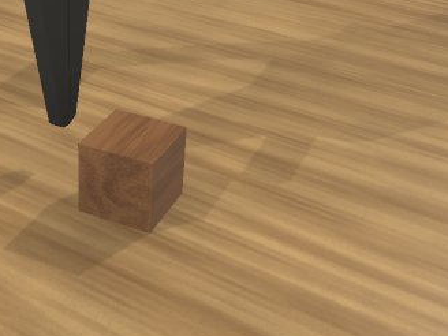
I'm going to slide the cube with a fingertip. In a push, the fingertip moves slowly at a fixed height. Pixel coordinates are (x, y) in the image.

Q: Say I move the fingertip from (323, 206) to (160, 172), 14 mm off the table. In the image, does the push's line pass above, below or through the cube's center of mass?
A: Through it

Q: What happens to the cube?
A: It slides along with almost no turn.
